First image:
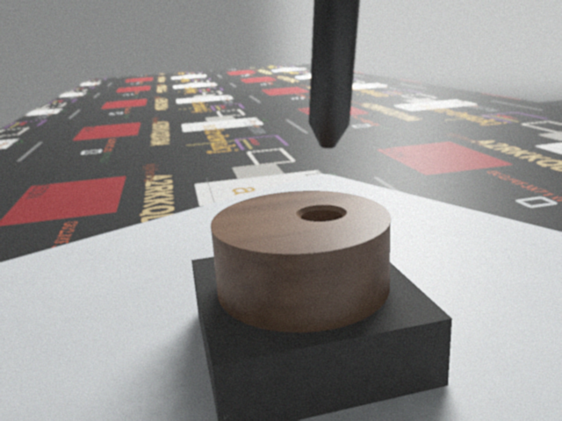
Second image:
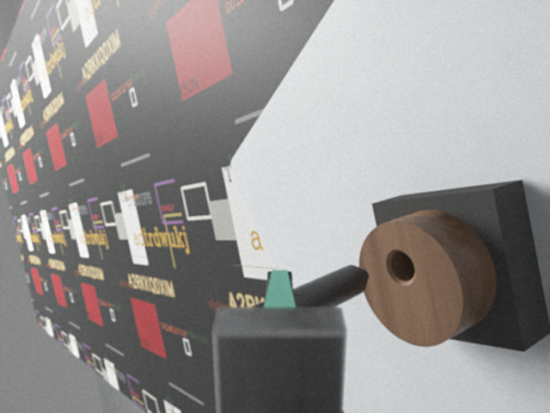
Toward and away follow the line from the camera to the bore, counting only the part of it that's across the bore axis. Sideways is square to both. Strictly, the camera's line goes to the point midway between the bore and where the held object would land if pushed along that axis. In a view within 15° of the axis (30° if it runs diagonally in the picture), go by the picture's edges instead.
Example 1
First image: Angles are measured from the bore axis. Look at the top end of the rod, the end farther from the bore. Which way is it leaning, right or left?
Right
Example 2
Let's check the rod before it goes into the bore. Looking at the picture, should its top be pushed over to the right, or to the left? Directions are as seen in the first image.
Left
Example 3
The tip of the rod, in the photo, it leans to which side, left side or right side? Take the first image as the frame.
left
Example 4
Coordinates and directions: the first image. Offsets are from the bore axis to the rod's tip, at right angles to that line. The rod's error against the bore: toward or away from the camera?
Away
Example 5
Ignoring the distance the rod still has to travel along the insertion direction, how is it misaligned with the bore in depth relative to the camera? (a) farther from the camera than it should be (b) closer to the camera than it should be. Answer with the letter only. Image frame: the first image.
a
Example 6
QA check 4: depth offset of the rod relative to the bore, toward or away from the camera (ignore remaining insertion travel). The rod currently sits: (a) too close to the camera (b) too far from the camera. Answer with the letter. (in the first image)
b
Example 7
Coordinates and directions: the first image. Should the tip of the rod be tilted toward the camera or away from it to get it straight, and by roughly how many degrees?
Toward the camera, 11°
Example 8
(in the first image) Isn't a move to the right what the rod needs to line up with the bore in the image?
No
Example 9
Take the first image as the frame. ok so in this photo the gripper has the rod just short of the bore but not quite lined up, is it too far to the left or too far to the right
too far to the right
